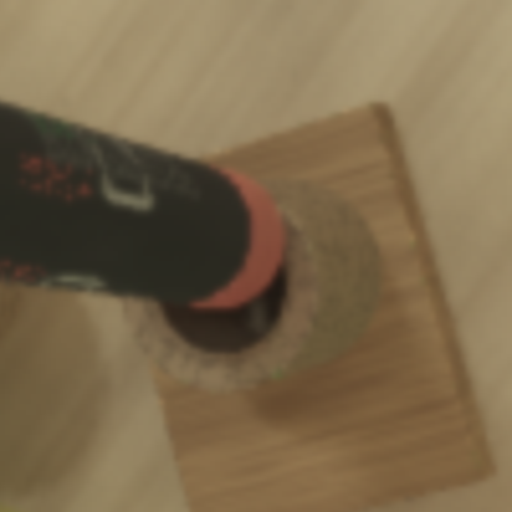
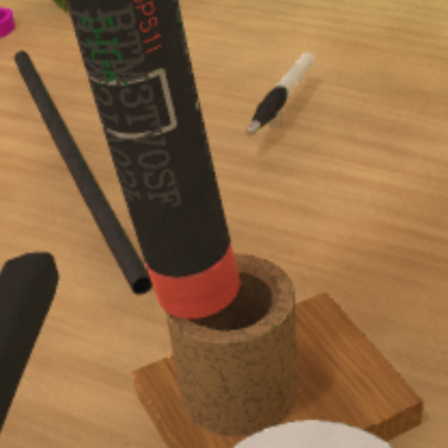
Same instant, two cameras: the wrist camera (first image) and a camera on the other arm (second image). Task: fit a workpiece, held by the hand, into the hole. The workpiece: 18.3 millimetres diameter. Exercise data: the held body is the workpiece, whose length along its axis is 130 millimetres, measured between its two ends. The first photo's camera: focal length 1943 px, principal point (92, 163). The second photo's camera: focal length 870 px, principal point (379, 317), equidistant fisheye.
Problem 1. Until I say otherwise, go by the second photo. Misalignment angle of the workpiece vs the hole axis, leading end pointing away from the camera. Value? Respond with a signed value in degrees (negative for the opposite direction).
1.0
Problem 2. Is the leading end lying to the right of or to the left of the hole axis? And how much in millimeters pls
6.3 mm left
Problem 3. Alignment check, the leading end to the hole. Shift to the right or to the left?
Right
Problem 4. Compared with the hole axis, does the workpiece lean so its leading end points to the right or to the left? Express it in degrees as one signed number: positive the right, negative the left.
6.1
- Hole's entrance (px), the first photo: (216, 285)
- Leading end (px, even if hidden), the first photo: (220, 239)
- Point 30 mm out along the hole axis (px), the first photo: (130, 299)
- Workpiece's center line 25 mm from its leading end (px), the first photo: (149, 224)
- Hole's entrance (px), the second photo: (229, 294)
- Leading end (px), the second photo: (199, 290)
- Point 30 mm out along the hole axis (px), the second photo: (218, 182)
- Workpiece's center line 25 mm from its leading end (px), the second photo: (174, 201)
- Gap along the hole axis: 1.6 mm
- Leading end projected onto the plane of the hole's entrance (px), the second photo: (199, 296)
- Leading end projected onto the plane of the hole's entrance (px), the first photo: (224, 239)
